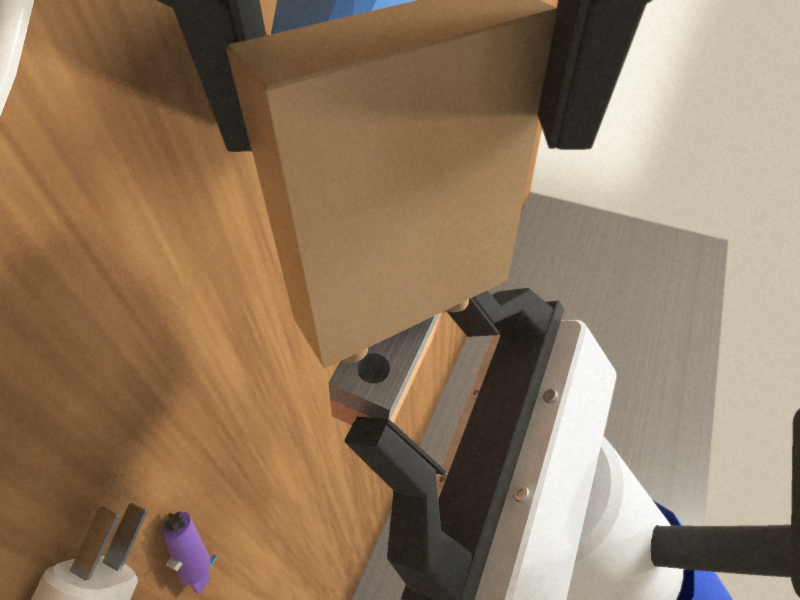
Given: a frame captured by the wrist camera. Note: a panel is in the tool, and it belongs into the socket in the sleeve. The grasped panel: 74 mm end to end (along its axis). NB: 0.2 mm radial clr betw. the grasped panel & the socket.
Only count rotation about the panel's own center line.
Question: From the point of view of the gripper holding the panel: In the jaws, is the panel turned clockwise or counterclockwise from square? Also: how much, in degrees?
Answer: counterclockwise, 31.7 degrees

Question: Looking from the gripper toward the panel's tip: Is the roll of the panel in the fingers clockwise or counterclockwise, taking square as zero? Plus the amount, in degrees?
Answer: counterclockwise, 31.7 degrees

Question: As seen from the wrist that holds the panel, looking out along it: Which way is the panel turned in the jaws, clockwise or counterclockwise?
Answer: counterclockwise

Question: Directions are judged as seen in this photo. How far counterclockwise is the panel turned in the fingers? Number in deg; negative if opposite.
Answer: 31.7
